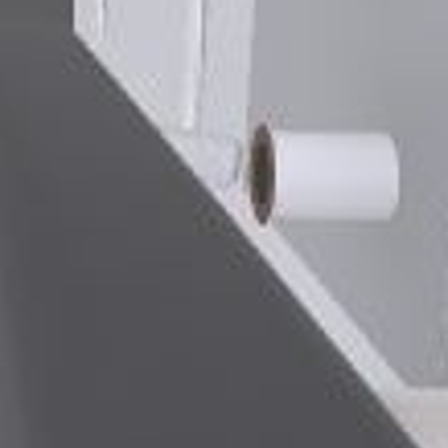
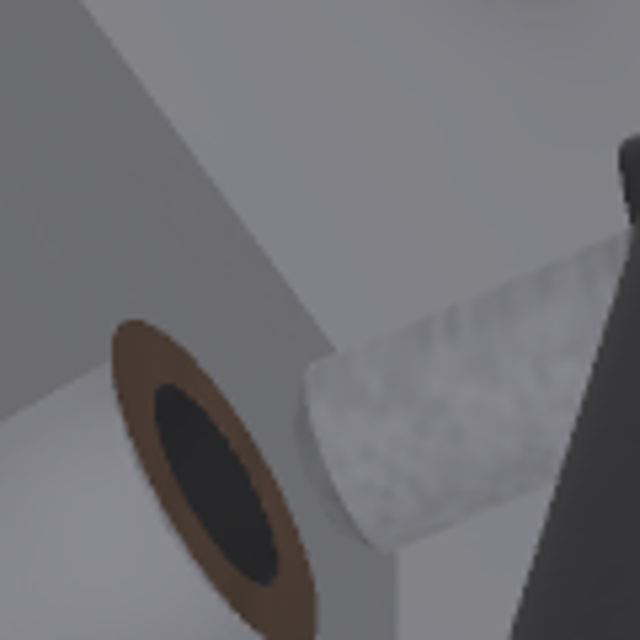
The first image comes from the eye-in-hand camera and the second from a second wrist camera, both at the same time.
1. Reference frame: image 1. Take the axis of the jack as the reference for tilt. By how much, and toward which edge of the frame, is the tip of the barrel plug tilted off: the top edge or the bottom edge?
6° toward the bottom edge
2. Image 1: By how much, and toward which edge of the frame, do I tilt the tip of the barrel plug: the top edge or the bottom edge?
6° toward the top edge
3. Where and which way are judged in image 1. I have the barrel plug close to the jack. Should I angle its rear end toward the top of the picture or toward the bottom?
Bottom
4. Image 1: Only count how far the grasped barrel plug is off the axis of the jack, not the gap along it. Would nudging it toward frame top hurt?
Yes
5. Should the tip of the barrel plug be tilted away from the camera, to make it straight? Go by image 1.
No
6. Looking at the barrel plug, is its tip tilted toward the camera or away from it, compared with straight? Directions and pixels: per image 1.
away
